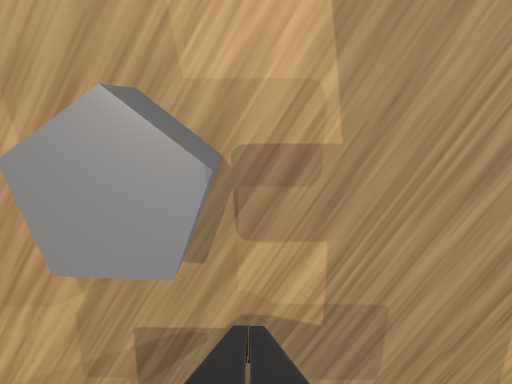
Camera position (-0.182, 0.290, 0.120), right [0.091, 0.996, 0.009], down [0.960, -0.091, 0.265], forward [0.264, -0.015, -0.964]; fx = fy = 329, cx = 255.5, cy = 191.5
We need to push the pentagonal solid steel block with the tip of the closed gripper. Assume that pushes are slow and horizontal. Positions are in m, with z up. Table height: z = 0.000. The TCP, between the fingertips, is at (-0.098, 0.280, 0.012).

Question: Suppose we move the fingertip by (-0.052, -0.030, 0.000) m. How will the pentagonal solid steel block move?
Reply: It slides along with almost no turn.
